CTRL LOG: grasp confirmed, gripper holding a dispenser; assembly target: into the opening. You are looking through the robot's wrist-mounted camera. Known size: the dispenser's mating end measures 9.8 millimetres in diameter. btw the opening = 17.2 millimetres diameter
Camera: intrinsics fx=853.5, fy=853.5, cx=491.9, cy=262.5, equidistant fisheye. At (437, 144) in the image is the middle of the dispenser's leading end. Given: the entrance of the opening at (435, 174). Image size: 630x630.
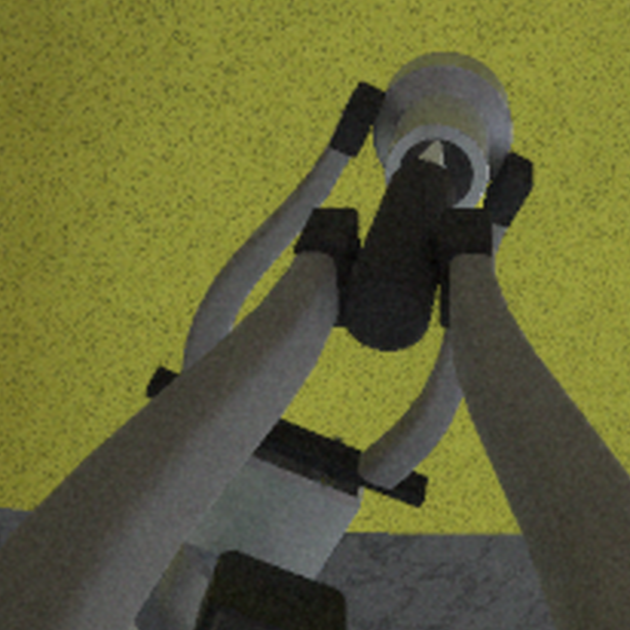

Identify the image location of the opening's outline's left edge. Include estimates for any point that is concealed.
(398, 168)
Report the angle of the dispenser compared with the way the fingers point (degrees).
3.1
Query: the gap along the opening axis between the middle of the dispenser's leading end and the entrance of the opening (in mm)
0.2
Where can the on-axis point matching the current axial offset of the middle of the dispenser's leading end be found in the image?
(435, 174)
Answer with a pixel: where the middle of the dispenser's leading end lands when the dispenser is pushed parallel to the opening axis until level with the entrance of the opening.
(437, 144)
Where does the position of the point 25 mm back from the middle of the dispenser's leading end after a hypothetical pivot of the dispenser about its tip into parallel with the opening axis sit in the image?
(430, 181)
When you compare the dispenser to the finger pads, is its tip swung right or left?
right
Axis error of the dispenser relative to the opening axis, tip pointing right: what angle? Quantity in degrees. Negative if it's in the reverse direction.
2.7
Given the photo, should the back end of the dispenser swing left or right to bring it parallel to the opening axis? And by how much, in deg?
2.7° right
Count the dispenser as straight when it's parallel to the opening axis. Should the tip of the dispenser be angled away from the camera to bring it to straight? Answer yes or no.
yes
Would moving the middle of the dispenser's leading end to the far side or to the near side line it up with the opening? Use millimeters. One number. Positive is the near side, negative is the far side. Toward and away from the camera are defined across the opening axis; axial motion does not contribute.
-7.2
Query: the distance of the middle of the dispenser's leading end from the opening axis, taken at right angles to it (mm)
7.3
